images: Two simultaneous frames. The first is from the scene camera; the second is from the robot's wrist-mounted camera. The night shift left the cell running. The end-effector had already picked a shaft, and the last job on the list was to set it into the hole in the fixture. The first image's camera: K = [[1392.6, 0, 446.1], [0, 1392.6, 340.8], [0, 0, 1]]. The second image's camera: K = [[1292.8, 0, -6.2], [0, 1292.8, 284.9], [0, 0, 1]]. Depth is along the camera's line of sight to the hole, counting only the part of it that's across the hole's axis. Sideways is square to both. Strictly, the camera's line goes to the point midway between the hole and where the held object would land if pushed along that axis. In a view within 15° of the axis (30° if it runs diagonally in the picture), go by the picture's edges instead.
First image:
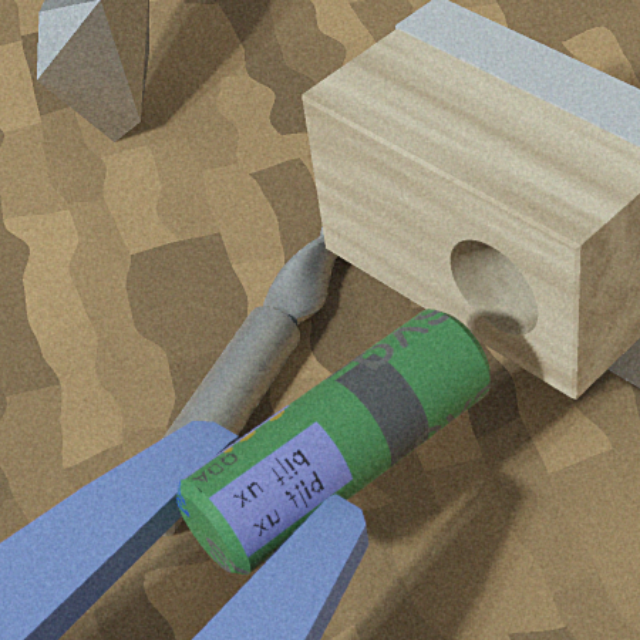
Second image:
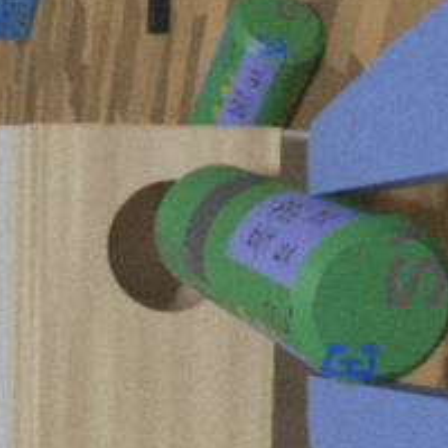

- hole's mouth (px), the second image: x=171, y=246
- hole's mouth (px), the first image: x=493, y=288
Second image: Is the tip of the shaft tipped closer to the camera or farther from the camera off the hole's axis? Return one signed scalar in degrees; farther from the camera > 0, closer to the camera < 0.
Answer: -1
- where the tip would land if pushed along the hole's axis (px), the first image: x=509, y=305
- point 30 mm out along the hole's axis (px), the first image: x=351, y=411
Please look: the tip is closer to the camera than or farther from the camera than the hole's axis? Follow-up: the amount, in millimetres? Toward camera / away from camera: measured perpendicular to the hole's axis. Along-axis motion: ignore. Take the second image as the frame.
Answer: 1 mm farther
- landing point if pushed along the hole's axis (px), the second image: x=185, y=222
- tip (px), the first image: x=460, y=348
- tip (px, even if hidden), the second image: x=213, y=226
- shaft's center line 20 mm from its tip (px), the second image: x=274, y=255
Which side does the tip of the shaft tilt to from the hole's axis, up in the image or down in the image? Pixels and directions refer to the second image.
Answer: up
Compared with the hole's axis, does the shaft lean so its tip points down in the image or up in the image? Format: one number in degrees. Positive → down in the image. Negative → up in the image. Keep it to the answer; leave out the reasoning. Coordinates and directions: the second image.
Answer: -6
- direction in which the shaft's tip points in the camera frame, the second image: [-0.15, -0.19, 0.97]
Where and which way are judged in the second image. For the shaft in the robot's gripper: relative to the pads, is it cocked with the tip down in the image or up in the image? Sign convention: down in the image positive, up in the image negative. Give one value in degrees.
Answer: -11
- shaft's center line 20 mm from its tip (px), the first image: x=353, y=426
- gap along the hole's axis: 11 mm
